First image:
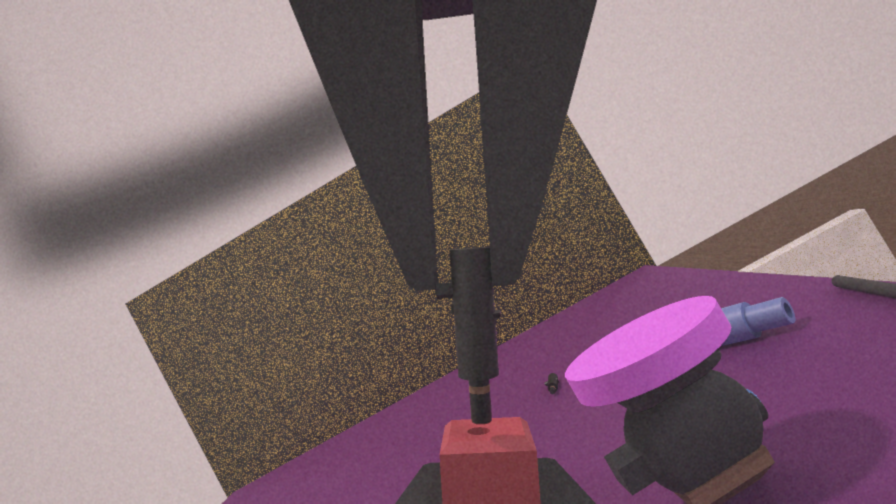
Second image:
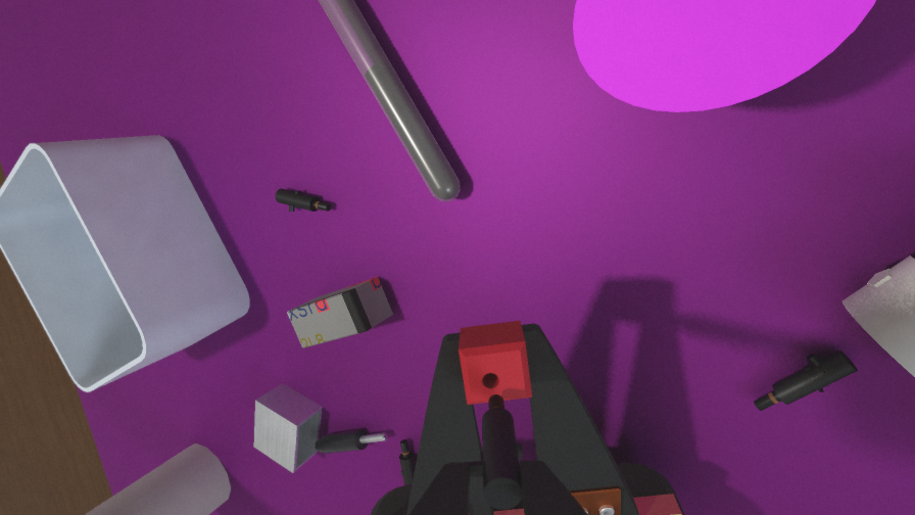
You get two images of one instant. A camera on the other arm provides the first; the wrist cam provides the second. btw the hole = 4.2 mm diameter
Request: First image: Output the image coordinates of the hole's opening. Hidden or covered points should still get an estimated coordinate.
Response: (478, 431)
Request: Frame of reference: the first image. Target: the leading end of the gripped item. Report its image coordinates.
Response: (481, 420)
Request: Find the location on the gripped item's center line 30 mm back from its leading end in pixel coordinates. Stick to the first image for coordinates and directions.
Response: (469, 251)
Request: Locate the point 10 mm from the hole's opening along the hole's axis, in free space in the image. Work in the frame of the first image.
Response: (474, 376)
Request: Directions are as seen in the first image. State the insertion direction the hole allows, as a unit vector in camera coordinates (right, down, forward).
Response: [0.07, 1.00, -0.03]
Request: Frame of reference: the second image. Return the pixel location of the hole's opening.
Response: (490, 380)
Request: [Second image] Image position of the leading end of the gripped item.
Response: (496, 400)
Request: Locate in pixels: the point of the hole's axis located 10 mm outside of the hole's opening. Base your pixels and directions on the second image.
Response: (491, 401)
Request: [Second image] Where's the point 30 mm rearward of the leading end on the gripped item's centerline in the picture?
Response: (502, 491)
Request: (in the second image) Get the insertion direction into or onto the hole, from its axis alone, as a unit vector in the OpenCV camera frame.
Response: [0.04, -0.23, 0.97]
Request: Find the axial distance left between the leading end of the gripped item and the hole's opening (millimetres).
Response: 3.0 mm
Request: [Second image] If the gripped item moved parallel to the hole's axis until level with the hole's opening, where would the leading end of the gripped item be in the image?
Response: (495, 394)
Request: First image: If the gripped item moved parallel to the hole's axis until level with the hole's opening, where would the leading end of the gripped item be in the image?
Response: (482, 438)
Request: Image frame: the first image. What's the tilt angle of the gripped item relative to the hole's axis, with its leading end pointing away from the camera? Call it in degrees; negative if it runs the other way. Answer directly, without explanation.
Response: 4
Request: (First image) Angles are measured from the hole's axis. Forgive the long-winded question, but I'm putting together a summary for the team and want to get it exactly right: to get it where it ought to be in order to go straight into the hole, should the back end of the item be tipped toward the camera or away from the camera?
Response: Away
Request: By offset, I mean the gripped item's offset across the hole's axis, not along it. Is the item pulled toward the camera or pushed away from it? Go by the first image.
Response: pulled
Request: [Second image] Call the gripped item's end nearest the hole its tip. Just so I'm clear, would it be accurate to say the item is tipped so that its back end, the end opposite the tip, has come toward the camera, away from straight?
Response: No
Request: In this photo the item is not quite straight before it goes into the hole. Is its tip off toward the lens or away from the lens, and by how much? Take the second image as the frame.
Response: Toward the lens, 4°
